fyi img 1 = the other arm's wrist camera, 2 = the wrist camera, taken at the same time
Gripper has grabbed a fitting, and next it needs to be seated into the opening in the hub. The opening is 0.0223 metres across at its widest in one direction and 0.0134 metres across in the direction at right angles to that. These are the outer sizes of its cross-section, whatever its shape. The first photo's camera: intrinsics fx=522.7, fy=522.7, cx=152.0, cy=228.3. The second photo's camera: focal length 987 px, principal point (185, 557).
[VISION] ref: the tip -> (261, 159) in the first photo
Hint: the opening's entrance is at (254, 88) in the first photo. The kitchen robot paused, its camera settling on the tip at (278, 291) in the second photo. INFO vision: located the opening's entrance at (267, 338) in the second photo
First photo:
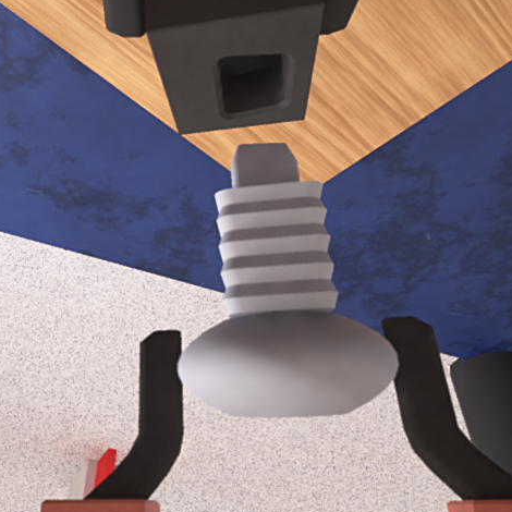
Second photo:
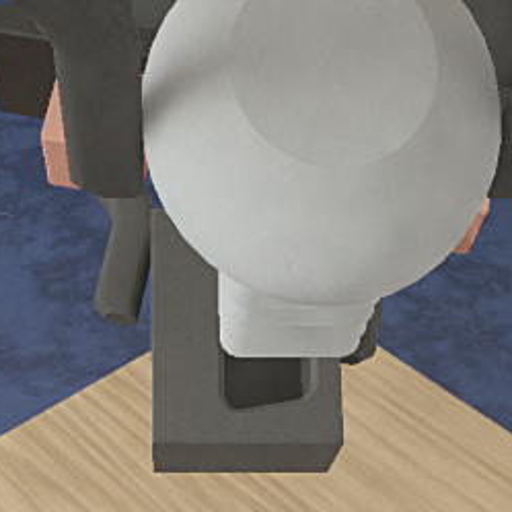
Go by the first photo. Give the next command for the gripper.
It's lined up and straight, so push it straight in.
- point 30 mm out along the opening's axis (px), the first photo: (269, 230)
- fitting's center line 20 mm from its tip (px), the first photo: (272, 260)
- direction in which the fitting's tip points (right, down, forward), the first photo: [-0.04, -0.96, 0.29]
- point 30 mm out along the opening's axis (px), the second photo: (290, 238)
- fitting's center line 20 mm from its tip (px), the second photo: (296, 213)
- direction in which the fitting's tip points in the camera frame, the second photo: [-0.02, 0.20, 0.98]
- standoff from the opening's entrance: 16 mm
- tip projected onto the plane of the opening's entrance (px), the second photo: (267, 338)
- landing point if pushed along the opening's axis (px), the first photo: (254, 88)
